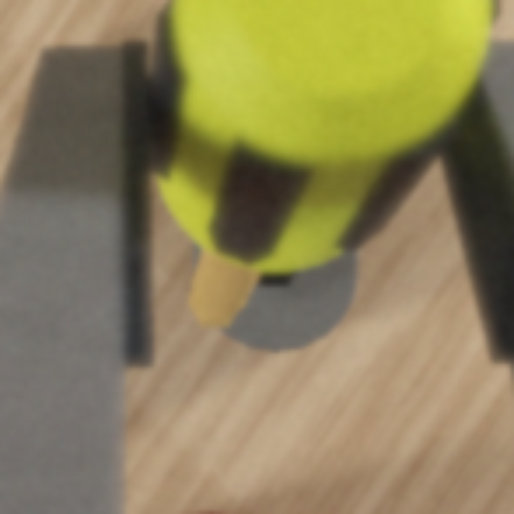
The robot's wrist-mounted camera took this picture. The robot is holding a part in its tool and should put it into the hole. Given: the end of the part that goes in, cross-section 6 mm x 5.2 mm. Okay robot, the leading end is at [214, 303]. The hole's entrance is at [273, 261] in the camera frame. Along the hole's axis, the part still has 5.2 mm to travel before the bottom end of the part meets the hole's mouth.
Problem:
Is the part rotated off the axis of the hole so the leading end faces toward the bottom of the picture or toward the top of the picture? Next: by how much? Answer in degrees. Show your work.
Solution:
Leading end at [214, 303]
50 mm back along its center line: [244, 227]
If it were straight, that would be at [230, 337]
The difference has a component of 108.8 px toward the top of the picture
At about 11.26 px/mm, that's 108.8 / 11.26 = 9.7 mm
Its tail end leans asin(9.7 / 50) = 11° that way, so its leading end points toward the bottom of the picture
=> down, 11°
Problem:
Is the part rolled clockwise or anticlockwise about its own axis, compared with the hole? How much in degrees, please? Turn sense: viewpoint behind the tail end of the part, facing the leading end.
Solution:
anticlockwise, 1°
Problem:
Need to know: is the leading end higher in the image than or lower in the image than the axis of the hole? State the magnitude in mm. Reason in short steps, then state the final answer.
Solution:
Leading end at [214, 303], hole at [273, 261]
Gap along the axis ≈ 5.2 mm
Pushed straight in, it lands at [213, 300]
Its miss has a component of 39.0 px toward the bottom of the picture
Scale that way ≈ 8.89 px/mm
Offset = 39.0 / 8.89 = 4.4 mm
=> lower, 4.4 mm
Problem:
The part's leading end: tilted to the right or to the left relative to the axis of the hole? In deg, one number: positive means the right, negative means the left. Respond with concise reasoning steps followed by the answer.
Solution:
Leading end at [214, 303]
50 mm back along its center line: [244, 227]
If it were straight, that would be at [230, 337]
The difference has a component of 14.5 px to the right
At about 11.21 px/mm, that's 14.5 / 11.21 = 1.3 mm
Its tail end leans asin(1.3 / 50) = 1° that way, so its leading end points to the left
=> -1
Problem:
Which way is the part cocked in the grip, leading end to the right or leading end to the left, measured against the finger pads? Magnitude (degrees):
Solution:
left, 2°
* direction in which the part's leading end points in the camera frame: [-0.02, 0.25, 0.97]
